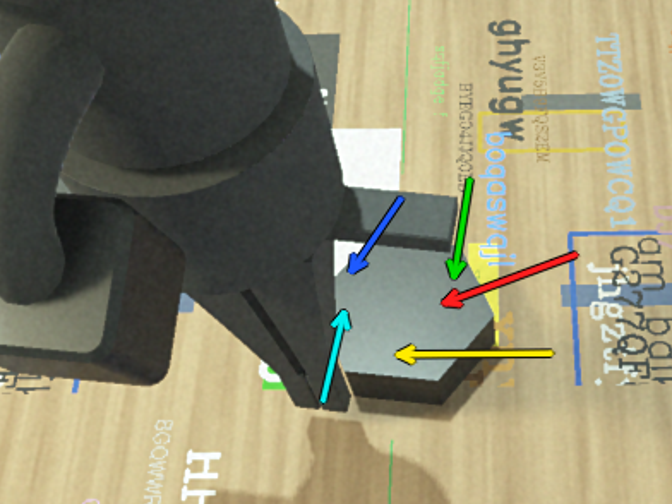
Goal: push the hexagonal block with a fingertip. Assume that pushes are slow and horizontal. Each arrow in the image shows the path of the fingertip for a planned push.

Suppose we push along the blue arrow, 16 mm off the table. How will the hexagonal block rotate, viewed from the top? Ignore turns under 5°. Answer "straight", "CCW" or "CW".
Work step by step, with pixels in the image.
The push goes from (400, 198) to (351, 270).
In the image, it goes mostly down.
The center of mass is at (407, 320). Projected to the push's height, it's at (406, 315).
The push's line passes left of the center of mass.
Pushing down, left of the center of mass, turns it counterclockwise.
Answer: CCW
